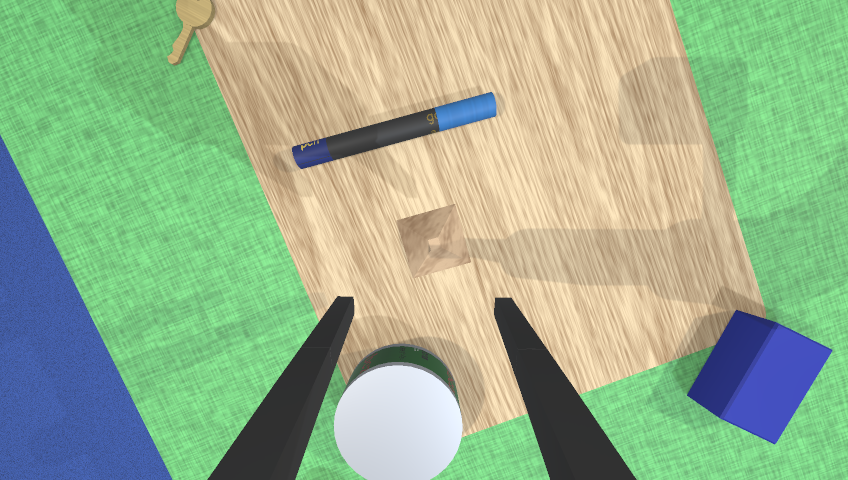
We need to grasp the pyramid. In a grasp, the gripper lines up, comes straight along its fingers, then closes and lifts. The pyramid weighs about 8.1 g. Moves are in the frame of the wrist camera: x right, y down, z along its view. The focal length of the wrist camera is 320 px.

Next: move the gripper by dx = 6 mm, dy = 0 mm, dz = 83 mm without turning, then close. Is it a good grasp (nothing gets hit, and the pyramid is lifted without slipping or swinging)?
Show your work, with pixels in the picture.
Open fingertips: (387, 281) and (478, 281)
Their height above the table: 5 mm
Way in: clear.
Between the pads: nothing. They close 3 mm short of it.
Answer: No.
